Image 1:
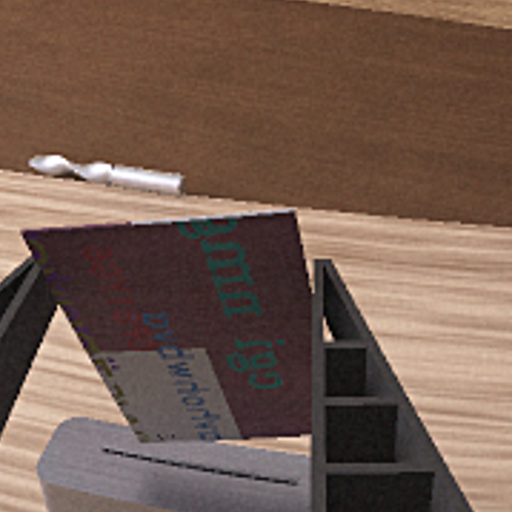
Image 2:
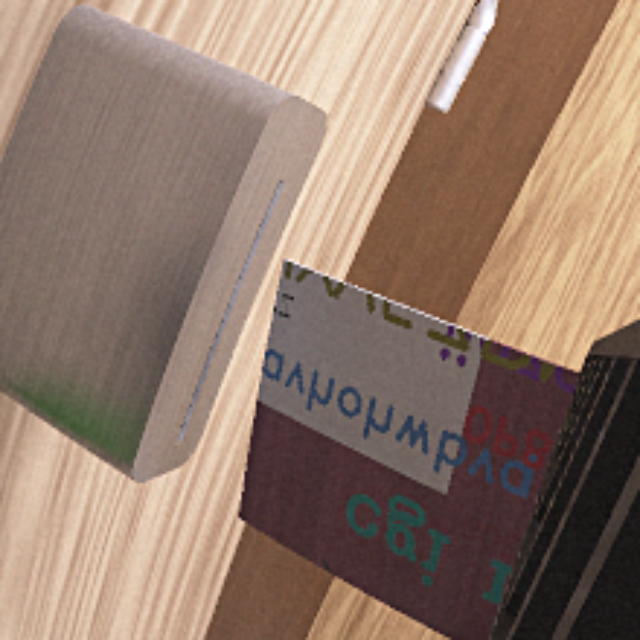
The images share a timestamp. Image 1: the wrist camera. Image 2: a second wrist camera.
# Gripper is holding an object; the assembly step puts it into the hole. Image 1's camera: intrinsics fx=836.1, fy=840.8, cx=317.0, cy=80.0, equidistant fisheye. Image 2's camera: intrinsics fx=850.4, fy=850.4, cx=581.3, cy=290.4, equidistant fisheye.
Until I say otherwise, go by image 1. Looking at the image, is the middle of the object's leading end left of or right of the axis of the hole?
Right

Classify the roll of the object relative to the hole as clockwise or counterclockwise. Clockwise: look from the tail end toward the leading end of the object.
Counterclockwise

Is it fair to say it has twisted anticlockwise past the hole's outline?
Yes

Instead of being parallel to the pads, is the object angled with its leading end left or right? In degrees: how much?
Right, 7°

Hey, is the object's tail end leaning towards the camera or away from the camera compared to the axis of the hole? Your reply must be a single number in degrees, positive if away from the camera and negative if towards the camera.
-15

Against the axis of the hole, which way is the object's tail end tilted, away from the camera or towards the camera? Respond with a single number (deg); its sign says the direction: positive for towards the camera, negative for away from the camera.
15

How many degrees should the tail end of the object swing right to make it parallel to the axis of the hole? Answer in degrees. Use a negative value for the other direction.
11

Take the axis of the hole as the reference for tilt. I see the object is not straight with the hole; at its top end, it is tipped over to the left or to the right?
It is tipped to the left.
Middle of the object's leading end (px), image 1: (239, 438)
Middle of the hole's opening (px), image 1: (197, 466)
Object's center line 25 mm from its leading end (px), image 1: (219, 391)
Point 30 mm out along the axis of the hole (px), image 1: (191, 386)
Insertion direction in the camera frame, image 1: [-0.04, 0.93, 0.37]
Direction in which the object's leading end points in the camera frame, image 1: [0.12, 0.78, 0.61]
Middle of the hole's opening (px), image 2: (226, 316)
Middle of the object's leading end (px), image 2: (258, 394)
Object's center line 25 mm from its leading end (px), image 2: (358, 445)
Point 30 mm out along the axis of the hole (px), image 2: (360, 388)
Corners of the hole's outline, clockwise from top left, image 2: (277, 189), (280, 190), (182, 436), (179, 437)
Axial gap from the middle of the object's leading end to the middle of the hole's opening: 11.2 mm
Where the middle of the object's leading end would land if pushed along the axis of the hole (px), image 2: (211, 368)
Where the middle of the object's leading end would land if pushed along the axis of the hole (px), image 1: (240, 466)
